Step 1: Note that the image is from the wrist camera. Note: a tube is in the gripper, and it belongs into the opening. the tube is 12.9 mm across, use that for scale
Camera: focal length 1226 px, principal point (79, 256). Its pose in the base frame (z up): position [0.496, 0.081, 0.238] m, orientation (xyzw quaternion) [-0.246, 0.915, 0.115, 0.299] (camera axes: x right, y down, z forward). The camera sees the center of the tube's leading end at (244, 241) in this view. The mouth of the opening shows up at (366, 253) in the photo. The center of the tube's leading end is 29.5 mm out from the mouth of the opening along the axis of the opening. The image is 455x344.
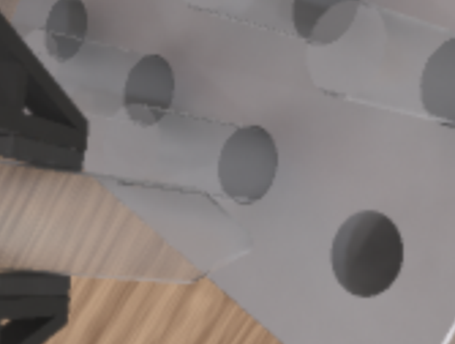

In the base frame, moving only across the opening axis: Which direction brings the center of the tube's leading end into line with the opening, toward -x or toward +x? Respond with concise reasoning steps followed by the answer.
Move toward the bottom of the picture ≈ -0.1 mm, along [-0.43, 0.90, 0.11]
Move away from the viewer ≈ 1.0 mm, along [0.87, 0.44, -0.22]
x: -0.1 × -0.43 + 1.0 × 0.87 = 0.9 mm
So: +x
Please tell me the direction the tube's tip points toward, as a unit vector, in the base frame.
[-0.24, 0.00, -0.97]
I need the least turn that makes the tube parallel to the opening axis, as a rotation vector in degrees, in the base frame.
[0, 0, 0]
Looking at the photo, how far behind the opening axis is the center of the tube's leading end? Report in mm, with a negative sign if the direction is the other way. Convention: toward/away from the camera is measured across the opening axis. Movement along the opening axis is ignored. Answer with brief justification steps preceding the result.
Tip at (244, 241), opening at (366, 253)
Gap along the axis ≈ 29.5 mm
Pushed straight in, it lands at (371, 255)
Its miss has a component of 5.5 px toward the viewer
Scale that way ≈ 5.34 px/mm
Offset = 5.5 / 5.34 = 1.0 mm
So: -1.0
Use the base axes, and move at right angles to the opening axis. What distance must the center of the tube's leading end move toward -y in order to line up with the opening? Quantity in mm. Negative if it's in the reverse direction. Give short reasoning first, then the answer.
Move toward the bottom of the picture ≈ -0.1 mm, along [-0.43, 0.90, 0.11]
Move away from the viewer ≈ 1.0 mm, along [0.87, 0.44, -0.22]
y: -0.1 × 0.9 + 1.0 × 0.44 = 0.4 mm
So: -0.4
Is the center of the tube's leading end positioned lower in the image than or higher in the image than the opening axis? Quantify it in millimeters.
lower, 0.1 mm
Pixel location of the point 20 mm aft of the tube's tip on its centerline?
(141, 230)
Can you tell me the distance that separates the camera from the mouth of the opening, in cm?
19.6 cm
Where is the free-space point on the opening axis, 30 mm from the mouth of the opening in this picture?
(237, 239)
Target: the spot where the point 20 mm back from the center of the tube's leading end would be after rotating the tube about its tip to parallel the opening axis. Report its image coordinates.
(141, 230)
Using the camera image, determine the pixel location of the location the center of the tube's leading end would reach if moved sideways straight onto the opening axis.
(239, 240)
